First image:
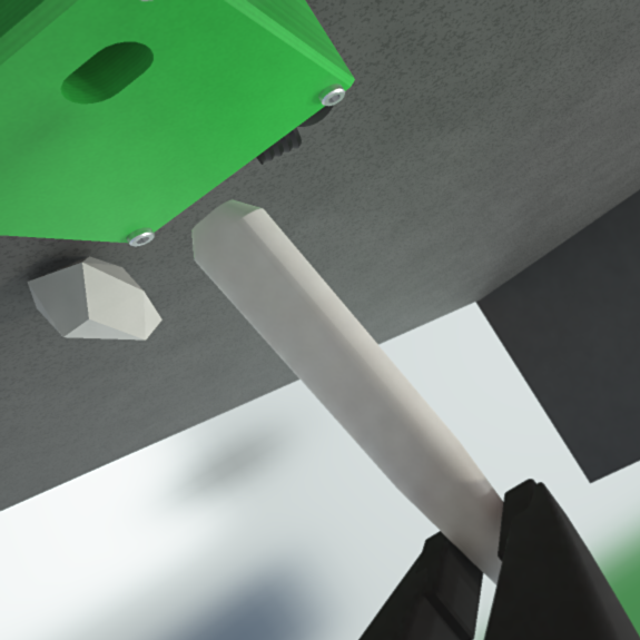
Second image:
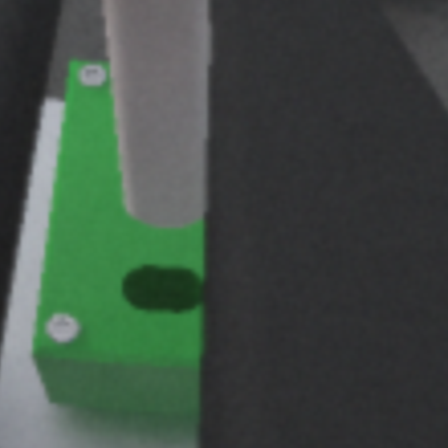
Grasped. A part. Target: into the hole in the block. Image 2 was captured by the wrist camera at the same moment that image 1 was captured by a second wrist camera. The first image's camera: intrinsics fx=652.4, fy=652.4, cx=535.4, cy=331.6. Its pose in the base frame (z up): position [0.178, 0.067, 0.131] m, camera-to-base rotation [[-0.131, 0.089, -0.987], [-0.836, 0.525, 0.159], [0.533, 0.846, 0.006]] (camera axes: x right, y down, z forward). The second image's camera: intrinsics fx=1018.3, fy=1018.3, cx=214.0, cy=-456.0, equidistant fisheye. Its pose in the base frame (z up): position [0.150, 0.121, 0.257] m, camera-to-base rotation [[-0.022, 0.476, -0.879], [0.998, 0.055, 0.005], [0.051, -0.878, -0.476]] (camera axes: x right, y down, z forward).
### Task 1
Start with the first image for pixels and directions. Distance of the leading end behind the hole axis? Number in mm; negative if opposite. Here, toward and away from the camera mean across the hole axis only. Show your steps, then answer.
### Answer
The first image: leading end at (212, 215), hole at (108, 73)
The second image: leading end at (169, 215), hole at (163, 288)
Let g be the gap along the axis, d the offset away from the first image's camera, and s the offset to the right in the first image
s ≈ 1.9 mm
In the first image it looks 24.7 mm out along the axis: 0.84 g + 0.54 d = 24.7
In the second image it looks 13.6 mm out along the axis: 0.34 g + 0.83 d + 0.45 s = 13.6
Solving: g = 26.5 mm, d = 4.5 mm
Final answer: 4.5

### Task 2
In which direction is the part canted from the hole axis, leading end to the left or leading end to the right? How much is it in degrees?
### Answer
Left, 9°

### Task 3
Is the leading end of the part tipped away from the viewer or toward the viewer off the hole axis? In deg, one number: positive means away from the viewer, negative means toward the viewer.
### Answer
-9

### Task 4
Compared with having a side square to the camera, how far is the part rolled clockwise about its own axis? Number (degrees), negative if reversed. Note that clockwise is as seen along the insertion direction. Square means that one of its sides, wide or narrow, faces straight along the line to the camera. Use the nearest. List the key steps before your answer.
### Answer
Across its leading end, its midline runs from (194, 231) to (231, 200)
Square to the camera, that would run from (190, 231) to (234, 200)
So it's rolled about 26° anticlockwise
Final answer: -26

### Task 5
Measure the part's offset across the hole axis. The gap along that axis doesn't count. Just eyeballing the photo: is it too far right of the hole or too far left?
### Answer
It's too far right.
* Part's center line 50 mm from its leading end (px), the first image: (402, 434)
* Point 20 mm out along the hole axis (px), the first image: (174, 178)
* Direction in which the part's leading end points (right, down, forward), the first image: [-0.60, -0.77, -0.20]
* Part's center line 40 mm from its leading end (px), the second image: (159, 62)
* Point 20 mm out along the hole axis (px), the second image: (164, 253)
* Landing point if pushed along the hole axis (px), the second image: (167, 266)
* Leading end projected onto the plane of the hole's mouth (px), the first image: (129, 84)
